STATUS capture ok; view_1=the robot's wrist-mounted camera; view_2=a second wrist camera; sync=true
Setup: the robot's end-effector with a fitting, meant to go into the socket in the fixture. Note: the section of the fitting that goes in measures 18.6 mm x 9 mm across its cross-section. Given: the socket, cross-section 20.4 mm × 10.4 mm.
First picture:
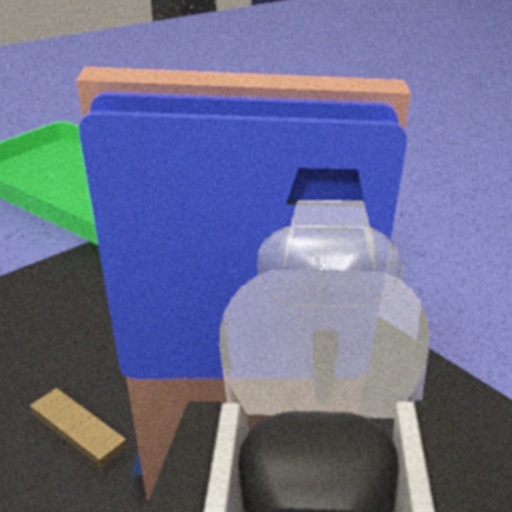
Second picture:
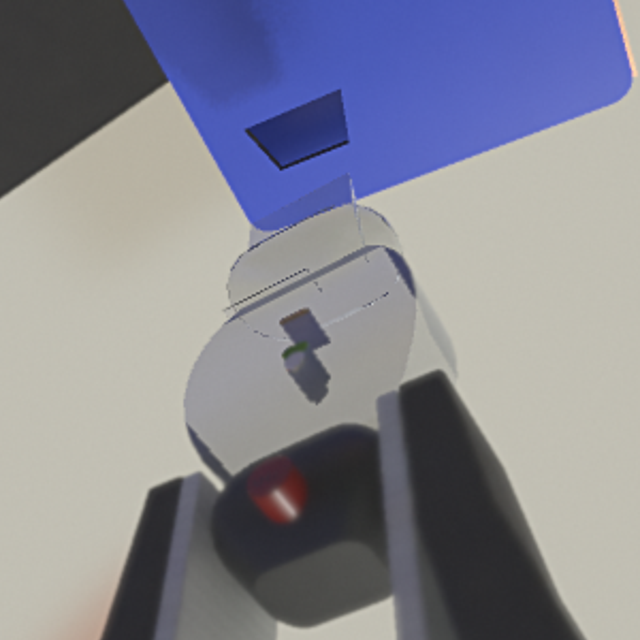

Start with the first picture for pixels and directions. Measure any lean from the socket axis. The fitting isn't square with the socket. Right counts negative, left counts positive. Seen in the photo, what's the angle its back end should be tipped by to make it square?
-6.3°
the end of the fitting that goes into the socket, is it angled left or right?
right
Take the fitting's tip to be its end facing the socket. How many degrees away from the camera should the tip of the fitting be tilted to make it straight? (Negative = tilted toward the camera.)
-2.4°
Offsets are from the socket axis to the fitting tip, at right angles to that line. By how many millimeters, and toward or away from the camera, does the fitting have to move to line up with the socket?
6.2 mm away from the camera.
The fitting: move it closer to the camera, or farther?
Farther
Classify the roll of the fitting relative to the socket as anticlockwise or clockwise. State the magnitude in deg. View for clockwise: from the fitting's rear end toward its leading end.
anticlockwise, 4.5°
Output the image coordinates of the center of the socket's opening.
(326, 187)
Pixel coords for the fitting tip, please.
(330, 218)
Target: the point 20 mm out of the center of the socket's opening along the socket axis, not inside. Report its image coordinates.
(334, 229)
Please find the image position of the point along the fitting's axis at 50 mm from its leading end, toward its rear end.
(322, 385)
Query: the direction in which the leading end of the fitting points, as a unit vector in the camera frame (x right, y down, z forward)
[0.05, -0.61, 0.79]
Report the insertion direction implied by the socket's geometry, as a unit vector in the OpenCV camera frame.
[-0.07, -0.62, 0.78]
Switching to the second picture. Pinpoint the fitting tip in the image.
(312, 218)
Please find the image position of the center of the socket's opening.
(302, 133)
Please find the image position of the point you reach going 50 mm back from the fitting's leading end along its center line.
(319, 412)
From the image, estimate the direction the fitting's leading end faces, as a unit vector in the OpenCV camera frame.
[-0.02, -0.53, 0.85]
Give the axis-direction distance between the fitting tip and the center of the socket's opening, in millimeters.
25.3 mm
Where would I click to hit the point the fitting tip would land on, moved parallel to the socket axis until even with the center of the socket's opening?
(325, 156)
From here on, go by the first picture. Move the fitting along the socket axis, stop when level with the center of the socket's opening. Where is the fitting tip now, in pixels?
(320, 165)
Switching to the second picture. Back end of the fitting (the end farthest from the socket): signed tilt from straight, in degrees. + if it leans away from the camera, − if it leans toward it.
-3.4°
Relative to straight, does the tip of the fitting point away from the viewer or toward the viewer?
away
